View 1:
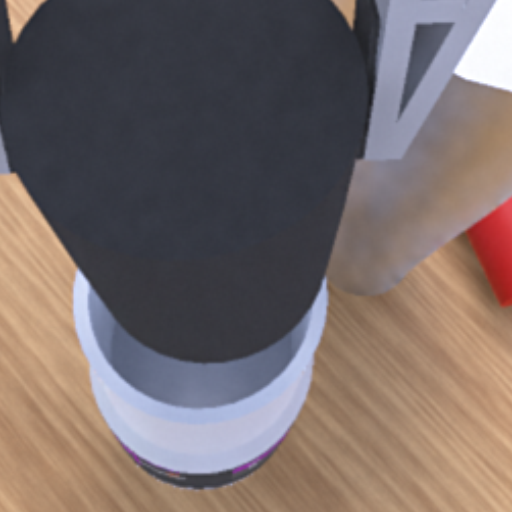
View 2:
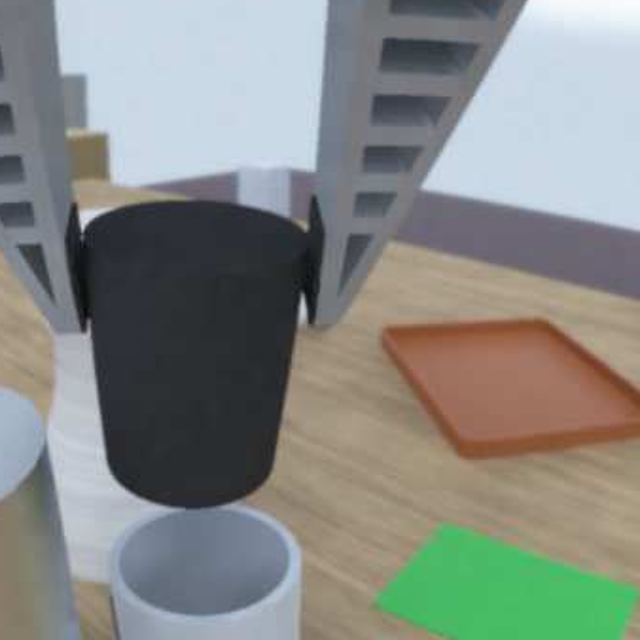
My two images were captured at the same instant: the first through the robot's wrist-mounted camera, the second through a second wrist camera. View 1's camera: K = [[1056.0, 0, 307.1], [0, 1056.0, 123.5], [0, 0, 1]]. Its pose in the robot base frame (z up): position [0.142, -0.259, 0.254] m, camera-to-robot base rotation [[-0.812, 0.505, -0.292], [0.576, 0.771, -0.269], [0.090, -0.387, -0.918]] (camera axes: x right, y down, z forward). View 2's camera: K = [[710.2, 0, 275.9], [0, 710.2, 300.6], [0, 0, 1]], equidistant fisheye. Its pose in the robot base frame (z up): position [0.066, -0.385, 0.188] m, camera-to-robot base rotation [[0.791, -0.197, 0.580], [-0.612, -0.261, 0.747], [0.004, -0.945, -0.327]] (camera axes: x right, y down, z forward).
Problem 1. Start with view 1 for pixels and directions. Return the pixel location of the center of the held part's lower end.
[211, 248]

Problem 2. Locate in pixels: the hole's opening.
[201, 293]

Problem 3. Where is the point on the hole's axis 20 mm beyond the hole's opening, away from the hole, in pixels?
[201, 257]

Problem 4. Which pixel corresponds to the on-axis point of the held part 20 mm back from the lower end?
[200, 183]

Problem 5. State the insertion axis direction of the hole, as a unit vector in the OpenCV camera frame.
[-0.09, 0.39, 0.92]

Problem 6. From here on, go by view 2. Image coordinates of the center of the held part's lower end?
[190, 454]

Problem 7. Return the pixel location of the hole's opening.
[204, 557]

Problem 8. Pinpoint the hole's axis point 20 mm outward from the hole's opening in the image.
[198, 472]

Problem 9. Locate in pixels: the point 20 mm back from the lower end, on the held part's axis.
[192, 356]

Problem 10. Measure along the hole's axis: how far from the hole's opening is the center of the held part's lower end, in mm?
24 mm

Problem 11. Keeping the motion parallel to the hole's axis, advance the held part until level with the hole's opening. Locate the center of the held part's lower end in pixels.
[197, 557]

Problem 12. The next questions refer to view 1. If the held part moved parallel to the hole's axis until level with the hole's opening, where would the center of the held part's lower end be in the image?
[210, 293]

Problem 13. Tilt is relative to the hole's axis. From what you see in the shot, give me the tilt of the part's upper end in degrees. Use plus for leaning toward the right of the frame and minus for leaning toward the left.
-4.1°

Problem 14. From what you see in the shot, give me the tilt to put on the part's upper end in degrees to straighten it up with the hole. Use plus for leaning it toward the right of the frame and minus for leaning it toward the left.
4.1°

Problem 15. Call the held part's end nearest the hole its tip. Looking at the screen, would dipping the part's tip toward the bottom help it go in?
No

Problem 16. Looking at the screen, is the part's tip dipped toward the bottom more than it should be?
Yes

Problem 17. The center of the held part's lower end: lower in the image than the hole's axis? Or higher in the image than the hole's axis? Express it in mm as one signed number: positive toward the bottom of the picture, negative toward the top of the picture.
0

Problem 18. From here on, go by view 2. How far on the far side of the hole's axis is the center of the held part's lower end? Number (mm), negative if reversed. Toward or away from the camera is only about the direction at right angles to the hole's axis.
0
